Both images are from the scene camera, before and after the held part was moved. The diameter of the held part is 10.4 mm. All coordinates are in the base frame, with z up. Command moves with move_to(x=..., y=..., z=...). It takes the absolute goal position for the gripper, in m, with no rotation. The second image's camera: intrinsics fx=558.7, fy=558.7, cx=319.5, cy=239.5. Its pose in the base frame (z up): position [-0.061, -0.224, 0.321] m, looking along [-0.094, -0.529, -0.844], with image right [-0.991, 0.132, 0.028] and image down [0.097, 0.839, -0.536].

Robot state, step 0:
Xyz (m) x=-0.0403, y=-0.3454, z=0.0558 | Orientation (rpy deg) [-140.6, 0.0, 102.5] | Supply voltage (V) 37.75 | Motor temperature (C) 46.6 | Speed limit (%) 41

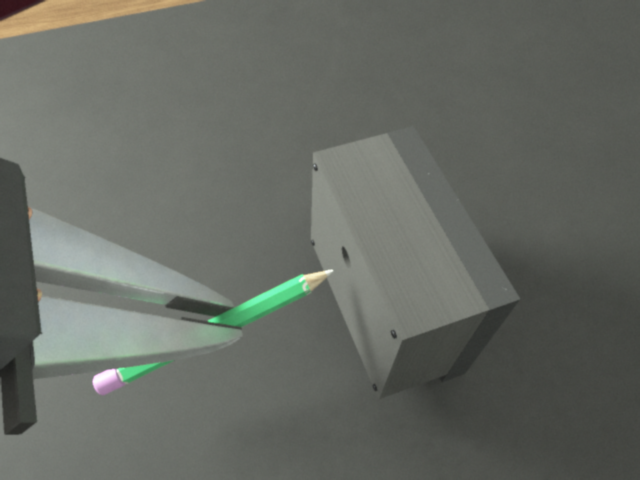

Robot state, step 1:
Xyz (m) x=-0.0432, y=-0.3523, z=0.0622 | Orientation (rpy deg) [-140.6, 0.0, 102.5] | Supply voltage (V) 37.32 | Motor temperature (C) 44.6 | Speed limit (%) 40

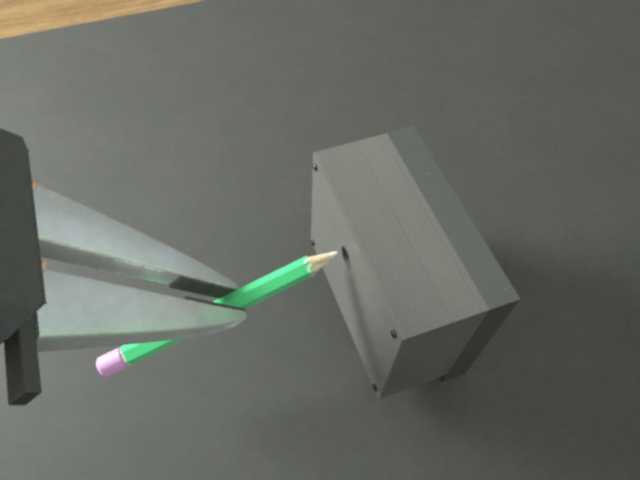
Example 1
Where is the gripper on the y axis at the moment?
-0.3523
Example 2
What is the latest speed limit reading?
40%
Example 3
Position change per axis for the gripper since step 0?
x=-0.0029, y=-0.0069, z=0.0064
